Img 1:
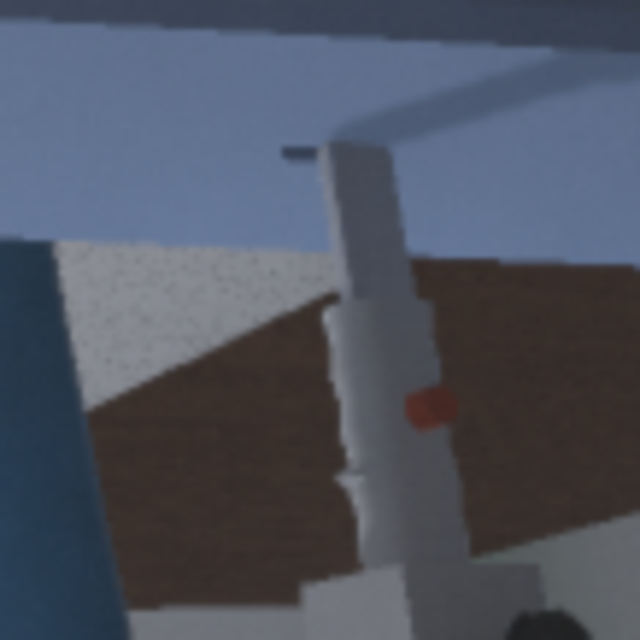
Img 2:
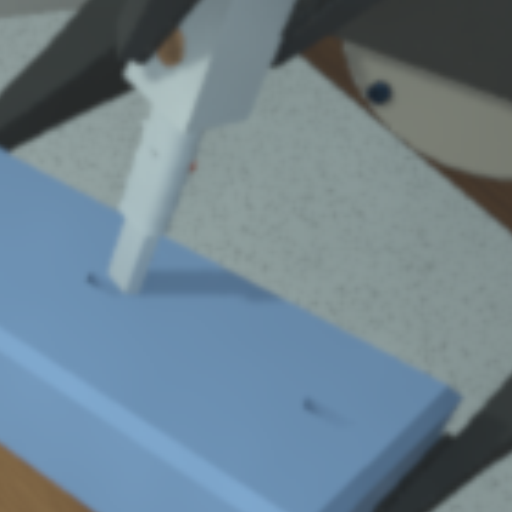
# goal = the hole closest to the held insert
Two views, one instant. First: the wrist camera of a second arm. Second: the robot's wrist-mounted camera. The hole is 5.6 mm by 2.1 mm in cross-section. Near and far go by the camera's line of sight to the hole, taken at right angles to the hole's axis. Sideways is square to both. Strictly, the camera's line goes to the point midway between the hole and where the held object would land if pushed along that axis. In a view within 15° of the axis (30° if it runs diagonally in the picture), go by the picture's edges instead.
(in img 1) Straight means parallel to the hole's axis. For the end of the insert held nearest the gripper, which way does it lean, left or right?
right
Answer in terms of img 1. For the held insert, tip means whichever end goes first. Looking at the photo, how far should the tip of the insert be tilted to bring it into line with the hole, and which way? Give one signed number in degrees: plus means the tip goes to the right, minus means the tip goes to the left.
3.9°
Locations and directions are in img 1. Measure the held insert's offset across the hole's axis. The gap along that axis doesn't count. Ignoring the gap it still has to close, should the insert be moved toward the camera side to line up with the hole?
No
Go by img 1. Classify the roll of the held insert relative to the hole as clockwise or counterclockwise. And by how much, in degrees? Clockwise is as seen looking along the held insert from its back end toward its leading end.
Can't tell exactly from this view: probably between 25.0° clockwise and 7.0° counterclockwise. A closer look or another angle would help.
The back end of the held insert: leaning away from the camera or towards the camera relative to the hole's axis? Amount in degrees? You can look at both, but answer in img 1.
4.6° away
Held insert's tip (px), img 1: (349, 148)
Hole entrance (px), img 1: (319, 154)
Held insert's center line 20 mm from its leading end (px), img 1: (399, 453)
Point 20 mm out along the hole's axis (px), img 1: (343, 451)
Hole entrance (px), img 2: (104, 285)
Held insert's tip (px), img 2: (121, 281)
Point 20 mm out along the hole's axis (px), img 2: (137, 148)
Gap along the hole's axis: 0 mm
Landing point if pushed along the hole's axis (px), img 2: (121, 284)
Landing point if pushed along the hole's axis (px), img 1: (349, 142)
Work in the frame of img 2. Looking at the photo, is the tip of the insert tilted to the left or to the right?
To the left.
